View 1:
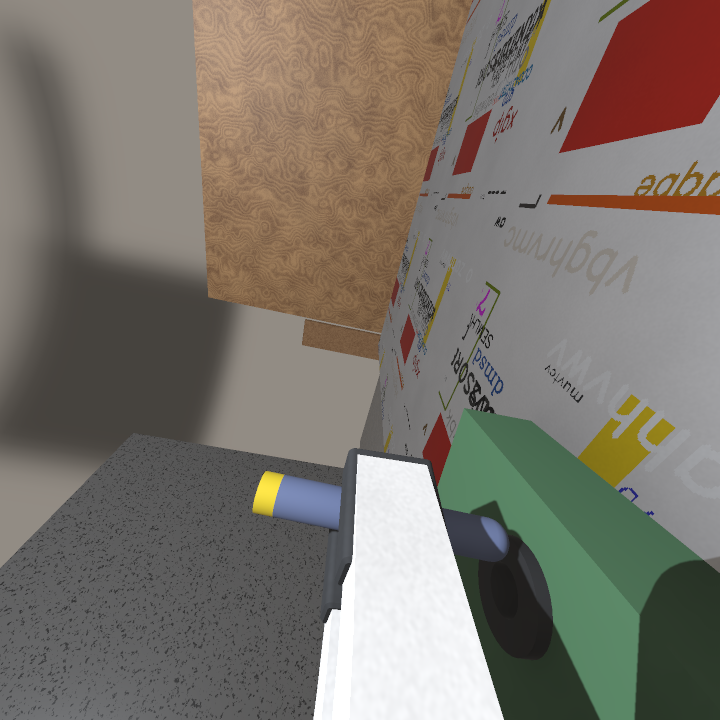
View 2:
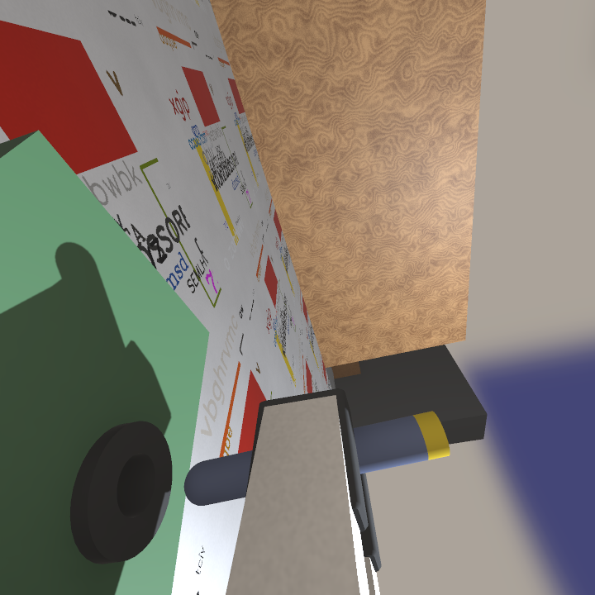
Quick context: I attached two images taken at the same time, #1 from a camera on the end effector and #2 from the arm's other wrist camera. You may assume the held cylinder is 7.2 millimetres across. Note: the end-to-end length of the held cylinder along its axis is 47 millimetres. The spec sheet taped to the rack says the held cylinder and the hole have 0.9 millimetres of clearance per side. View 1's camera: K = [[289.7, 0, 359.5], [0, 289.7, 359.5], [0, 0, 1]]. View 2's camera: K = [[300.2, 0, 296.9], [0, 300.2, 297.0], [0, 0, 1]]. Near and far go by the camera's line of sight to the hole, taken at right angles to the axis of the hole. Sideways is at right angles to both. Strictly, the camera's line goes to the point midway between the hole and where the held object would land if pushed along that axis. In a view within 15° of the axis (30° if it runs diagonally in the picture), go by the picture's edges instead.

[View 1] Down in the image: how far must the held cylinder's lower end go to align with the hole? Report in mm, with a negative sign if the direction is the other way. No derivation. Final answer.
7.5
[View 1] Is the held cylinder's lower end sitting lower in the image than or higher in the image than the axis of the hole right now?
Higher
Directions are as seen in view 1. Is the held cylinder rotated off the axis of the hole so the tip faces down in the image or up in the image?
Down
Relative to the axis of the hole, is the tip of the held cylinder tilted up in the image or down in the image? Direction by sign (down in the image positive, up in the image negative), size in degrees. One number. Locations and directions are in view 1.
3
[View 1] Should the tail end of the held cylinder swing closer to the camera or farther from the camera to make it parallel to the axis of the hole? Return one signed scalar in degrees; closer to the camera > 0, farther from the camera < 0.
1
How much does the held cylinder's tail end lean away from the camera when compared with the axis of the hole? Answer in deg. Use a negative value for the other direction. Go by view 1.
1
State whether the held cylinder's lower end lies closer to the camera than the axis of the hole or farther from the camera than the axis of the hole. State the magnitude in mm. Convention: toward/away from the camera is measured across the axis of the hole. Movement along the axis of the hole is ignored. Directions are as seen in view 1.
Closer, 7.0 mm
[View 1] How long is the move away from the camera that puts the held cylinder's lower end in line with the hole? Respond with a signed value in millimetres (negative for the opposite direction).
7.0
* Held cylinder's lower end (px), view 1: [505, 542]
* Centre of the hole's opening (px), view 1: [503, 589]
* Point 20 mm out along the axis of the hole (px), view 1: [404, 575]
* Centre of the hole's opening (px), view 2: [137, 483]
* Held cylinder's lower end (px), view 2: [187, 486]
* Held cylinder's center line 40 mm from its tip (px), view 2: [399, 441]
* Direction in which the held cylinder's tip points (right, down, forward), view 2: [-0.96, 0.25, 0.09]
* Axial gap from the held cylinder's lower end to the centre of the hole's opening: 2.7 mm
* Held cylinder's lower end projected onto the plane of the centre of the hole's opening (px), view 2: [173, 488]
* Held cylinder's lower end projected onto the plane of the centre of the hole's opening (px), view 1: [519, 544]
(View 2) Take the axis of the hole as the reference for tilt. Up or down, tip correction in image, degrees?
Up 3°
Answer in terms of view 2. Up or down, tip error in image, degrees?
Down 3°
